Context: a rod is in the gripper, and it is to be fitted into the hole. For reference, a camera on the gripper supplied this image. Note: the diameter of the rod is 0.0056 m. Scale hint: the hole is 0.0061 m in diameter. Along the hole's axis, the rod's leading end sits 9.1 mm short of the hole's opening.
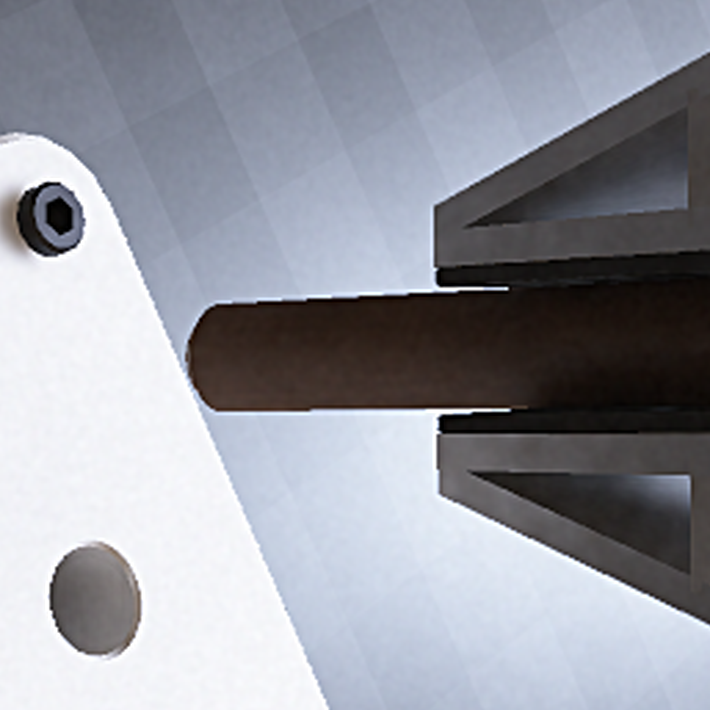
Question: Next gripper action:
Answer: Tilt the rod's back end 10° up in the image and 11° towards the camera, pivoting on its tip. Shift the rod 12 mm down in the image and 3 mm towards the camera. Then guide it straight in.
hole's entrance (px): (95, 600)
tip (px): (207, 358)
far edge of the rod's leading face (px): (228, 354)
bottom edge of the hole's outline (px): (107, 654)
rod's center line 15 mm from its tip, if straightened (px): (436, 296)
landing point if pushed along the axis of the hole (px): (91, 389)
